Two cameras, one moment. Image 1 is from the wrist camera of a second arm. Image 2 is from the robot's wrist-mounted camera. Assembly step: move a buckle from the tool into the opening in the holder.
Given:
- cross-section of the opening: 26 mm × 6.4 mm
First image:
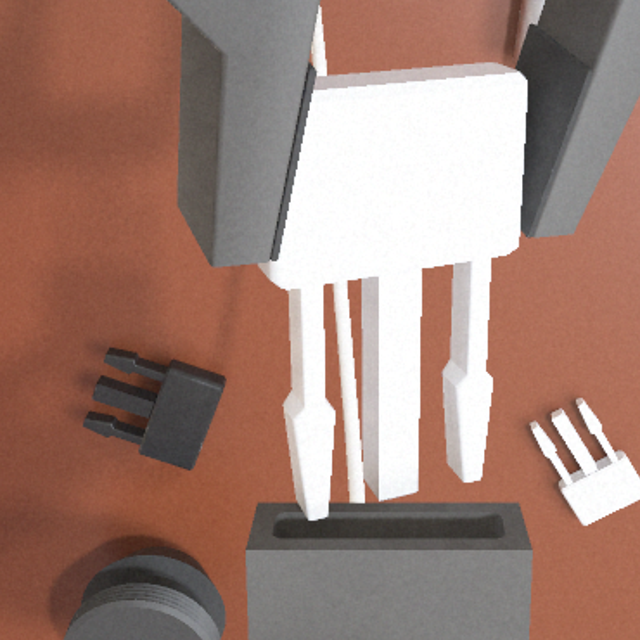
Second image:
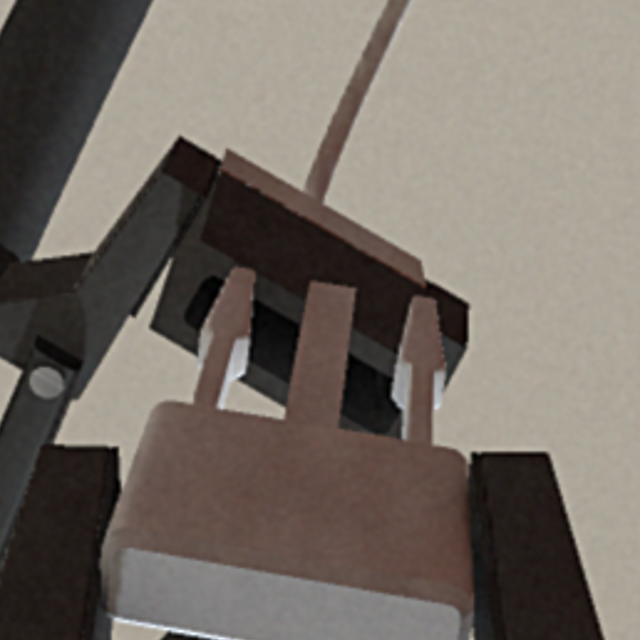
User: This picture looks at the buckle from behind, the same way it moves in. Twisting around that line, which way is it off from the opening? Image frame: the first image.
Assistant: Counterclockwise.
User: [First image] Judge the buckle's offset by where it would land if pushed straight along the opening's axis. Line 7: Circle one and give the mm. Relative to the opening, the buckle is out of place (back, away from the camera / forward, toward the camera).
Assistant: Back, away from the camera, 7 mm
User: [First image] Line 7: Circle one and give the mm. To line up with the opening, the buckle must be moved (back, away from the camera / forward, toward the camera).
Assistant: Forward, toward the camera, 7 mm
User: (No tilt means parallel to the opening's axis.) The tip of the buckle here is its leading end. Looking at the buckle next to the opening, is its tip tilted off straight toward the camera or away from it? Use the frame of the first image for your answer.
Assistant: Its tip is tilted off away from the camera.
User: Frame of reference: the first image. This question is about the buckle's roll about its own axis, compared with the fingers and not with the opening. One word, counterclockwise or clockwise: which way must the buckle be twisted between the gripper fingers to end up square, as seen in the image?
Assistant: counterclockwise
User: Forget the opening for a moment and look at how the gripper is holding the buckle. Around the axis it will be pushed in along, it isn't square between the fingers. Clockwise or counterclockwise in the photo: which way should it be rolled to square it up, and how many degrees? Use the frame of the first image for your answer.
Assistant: counterclockwise, 6.1 degrees
